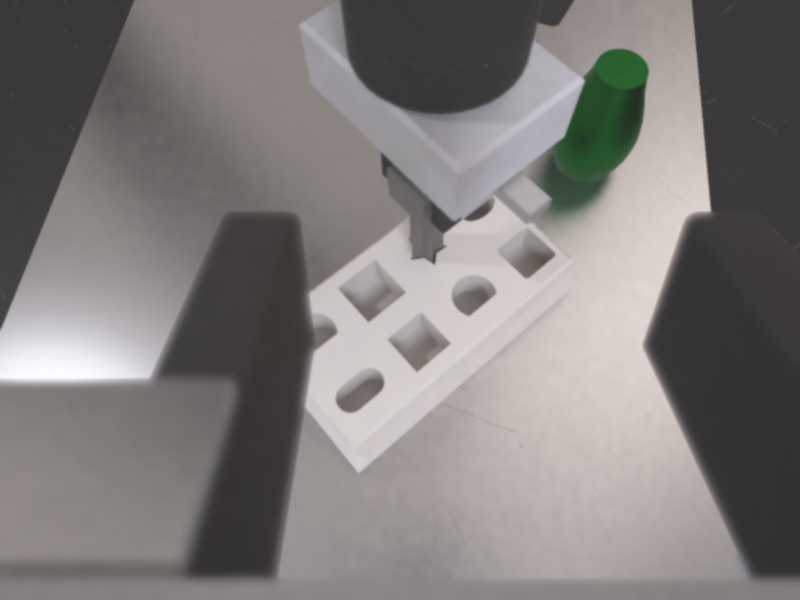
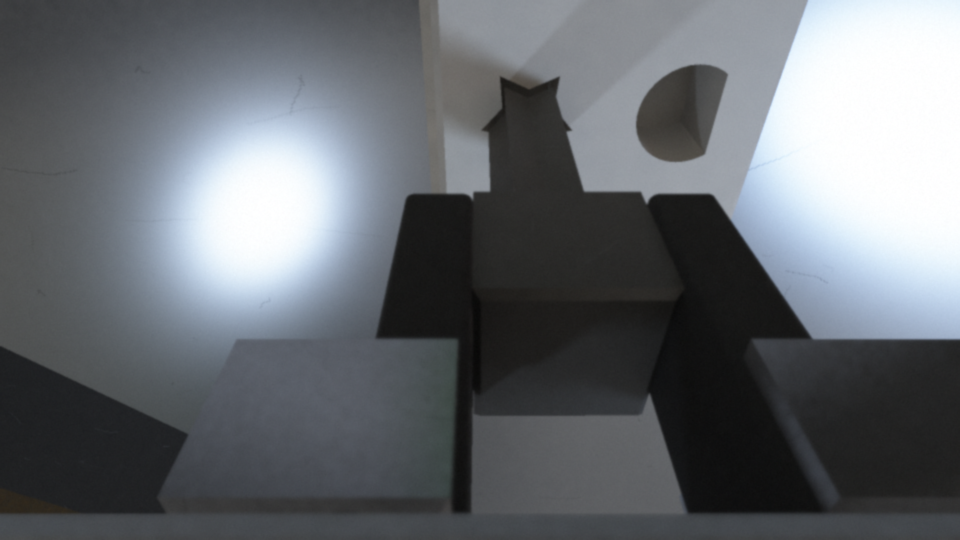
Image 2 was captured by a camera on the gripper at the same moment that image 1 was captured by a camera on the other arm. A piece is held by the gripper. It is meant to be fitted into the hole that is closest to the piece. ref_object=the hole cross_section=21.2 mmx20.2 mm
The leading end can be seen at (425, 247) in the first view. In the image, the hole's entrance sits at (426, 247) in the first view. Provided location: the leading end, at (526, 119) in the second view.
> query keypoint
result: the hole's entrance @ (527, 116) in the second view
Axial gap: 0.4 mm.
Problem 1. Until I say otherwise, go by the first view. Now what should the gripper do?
It's lined up and straight, so slide it straight in.

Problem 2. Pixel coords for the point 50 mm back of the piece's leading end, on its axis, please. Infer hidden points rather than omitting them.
(426, 196)

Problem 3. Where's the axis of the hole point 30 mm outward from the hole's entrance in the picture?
(428, 218)

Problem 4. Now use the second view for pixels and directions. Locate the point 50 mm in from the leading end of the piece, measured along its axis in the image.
(549, 255)

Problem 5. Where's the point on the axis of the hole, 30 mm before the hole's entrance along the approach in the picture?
(539, 180)

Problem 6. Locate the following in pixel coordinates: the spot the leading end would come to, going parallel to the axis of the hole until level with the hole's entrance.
(526, 118)

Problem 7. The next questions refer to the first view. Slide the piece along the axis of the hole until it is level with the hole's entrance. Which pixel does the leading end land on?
(425, 248)

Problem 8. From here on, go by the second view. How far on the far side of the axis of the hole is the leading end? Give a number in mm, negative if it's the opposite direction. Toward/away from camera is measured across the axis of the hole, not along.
+1
